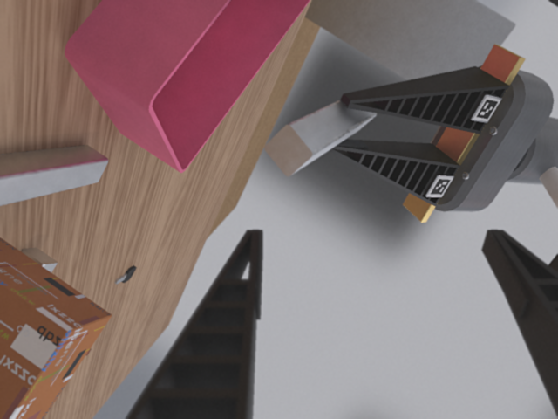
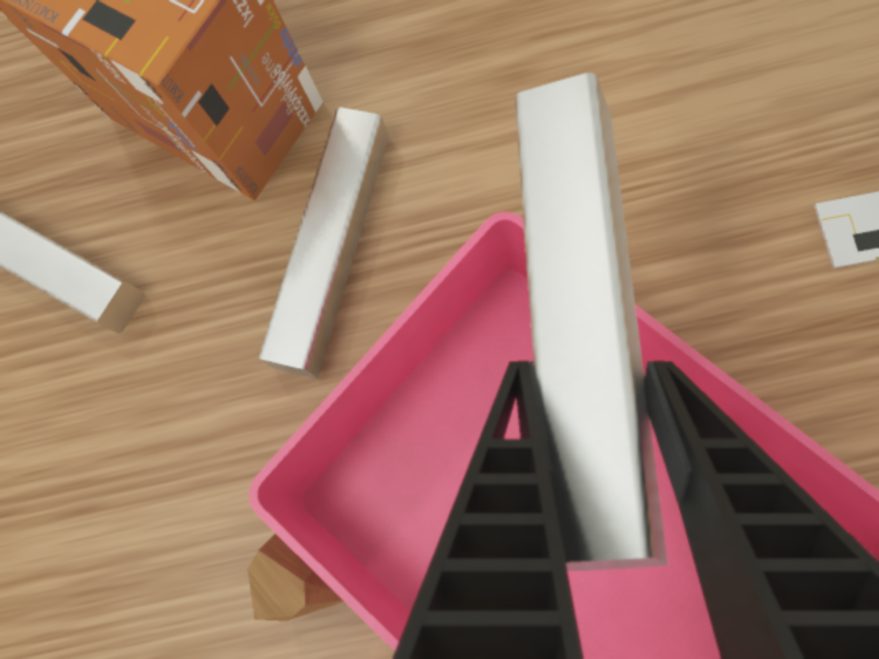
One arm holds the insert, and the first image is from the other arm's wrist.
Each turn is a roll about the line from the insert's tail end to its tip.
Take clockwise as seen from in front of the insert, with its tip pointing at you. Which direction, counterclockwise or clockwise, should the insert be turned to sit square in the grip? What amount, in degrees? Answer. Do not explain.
23° counterclockwise
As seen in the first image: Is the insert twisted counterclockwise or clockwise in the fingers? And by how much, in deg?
23° clockwise
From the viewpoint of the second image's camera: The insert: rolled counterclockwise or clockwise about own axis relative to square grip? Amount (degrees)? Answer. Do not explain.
23° counterclockwise
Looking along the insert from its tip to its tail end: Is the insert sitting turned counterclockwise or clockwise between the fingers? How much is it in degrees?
23° clockwise
